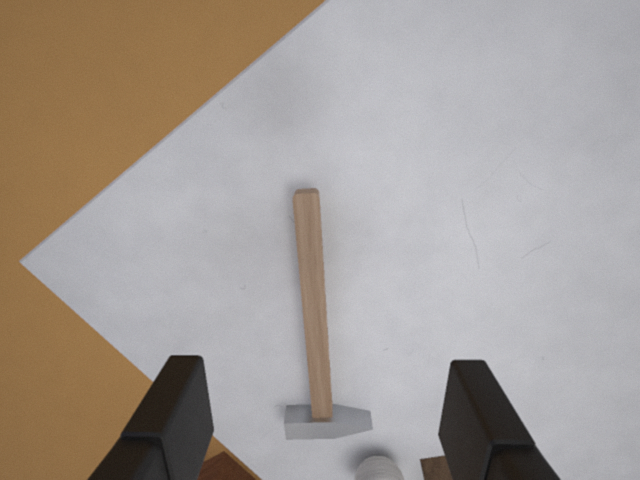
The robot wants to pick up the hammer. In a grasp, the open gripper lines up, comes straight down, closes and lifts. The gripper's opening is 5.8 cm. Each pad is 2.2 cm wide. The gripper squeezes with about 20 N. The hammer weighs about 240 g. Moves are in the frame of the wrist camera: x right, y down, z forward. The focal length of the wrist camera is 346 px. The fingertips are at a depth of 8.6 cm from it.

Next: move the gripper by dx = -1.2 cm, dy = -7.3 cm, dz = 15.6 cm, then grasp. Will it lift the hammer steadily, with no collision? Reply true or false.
false

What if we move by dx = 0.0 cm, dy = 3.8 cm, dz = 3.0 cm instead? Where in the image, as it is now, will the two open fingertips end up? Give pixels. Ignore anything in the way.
(238, 468) and (410, 472)

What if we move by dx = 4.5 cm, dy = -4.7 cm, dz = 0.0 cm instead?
(388, 207) and (624, 209)
